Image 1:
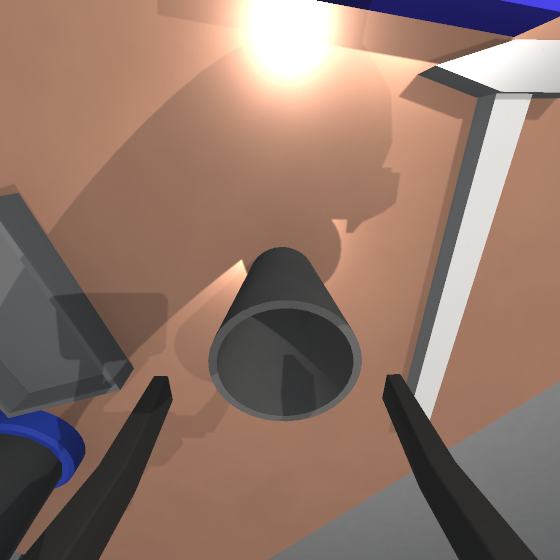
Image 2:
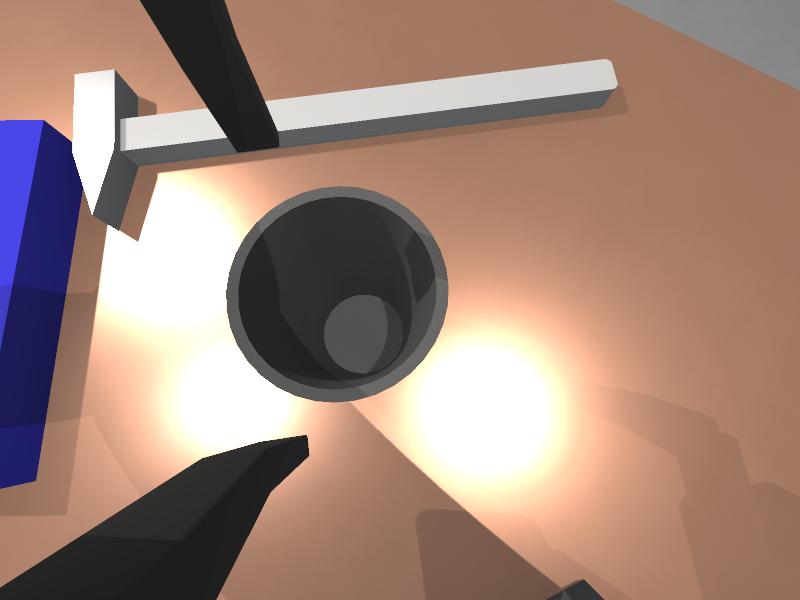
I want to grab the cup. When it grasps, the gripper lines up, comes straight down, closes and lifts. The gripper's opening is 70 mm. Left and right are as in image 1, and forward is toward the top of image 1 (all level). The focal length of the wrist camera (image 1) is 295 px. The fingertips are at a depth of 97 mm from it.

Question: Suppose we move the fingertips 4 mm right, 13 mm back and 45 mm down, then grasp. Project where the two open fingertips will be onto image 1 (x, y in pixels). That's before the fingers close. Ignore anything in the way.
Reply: (213, 339) and (357, 338)

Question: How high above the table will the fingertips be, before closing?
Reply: 71 mm

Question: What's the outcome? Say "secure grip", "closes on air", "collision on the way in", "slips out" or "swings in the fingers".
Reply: secure grip
